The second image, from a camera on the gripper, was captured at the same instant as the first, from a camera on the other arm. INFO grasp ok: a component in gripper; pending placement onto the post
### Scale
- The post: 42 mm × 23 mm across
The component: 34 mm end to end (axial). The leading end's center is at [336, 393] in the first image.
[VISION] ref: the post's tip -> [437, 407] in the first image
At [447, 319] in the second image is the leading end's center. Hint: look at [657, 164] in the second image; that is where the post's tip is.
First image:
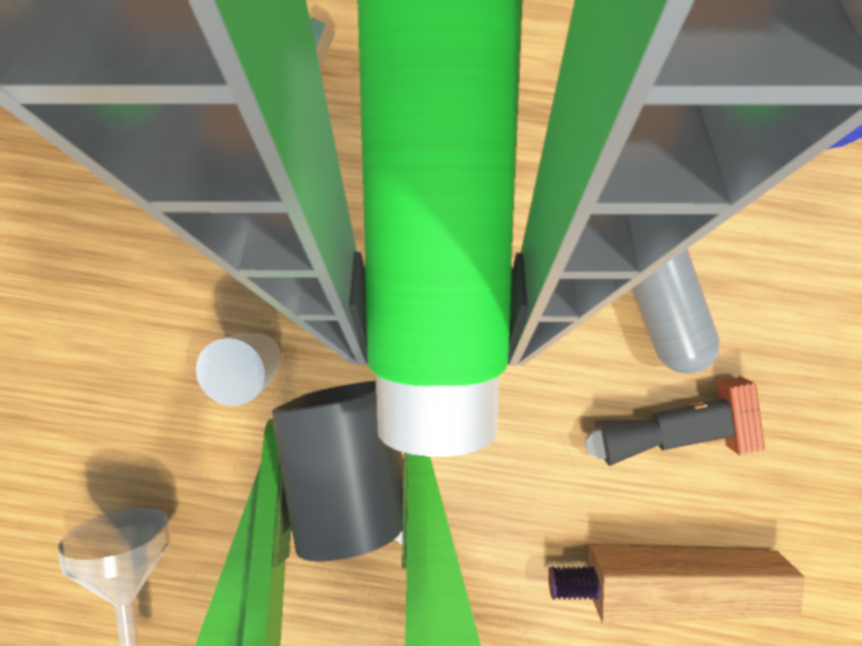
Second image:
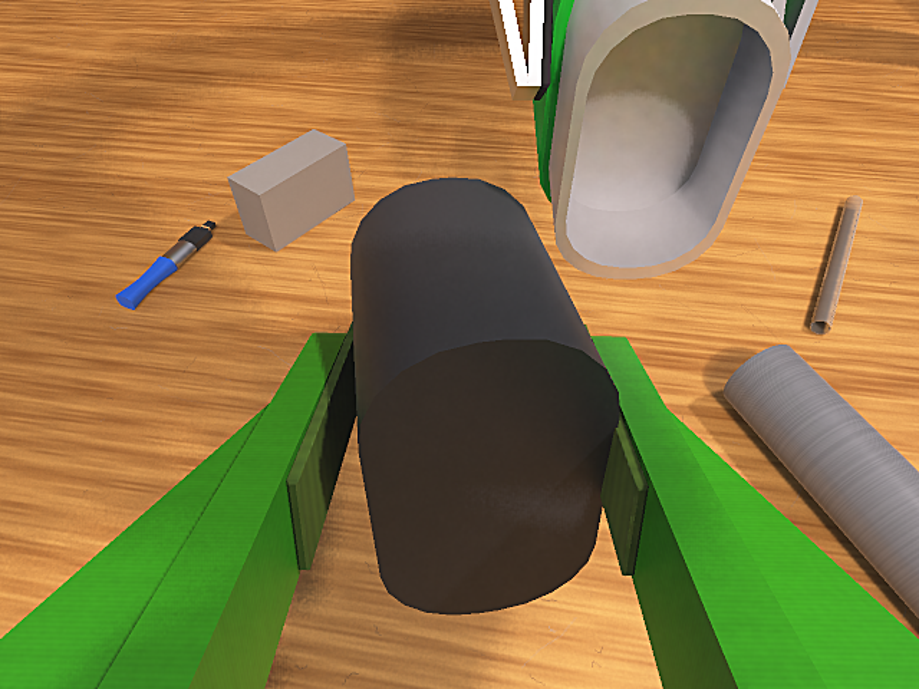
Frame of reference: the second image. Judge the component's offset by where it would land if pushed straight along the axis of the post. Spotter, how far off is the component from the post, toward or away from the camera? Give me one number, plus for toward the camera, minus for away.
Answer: -18.9 mm
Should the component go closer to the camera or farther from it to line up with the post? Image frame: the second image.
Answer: Closer
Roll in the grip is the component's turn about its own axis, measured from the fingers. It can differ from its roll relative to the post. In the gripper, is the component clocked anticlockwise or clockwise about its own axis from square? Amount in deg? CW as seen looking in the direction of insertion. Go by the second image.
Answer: 1° anticlockwise
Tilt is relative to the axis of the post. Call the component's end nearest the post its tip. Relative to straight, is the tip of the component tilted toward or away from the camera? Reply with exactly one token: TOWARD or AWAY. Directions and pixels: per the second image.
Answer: AWAY
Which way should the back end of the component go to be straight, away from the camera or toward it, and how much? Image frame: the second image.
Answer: Away from the camera, 13 degrees.
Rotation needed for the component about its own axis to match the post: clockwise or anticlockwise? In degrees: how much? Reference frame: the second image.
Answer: 0°
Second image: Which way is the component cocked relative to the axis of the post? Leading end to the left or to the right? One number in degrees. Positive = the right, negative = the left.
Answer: -12
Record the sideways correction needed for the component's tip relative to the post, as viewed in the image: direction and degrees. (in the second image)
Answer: Right, 12°
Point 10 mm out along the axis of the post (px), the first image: [437, 449]
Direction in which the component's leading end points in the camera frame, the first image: [-0.17, -0.99, 0.00]
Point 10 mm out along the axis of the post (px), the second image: [671, 218]
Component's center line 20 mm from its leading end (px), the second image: [469, 414]
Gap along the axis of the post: 6.4 mm
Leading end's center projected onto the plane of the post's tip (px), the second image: [448, 287]
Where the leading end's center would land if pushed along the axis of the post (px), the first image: [335, 370]
